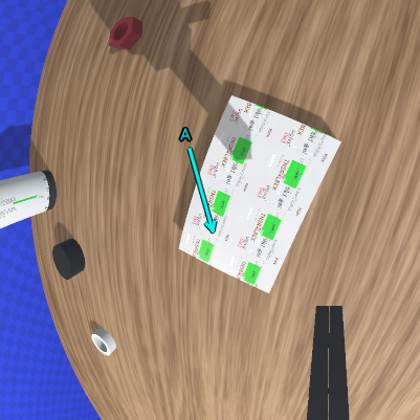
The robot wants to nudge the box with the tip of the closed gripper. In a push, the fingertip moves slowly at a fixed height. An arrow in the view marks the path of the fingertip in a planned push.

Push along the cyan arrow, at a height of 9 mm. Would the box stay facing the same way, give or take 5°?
No.
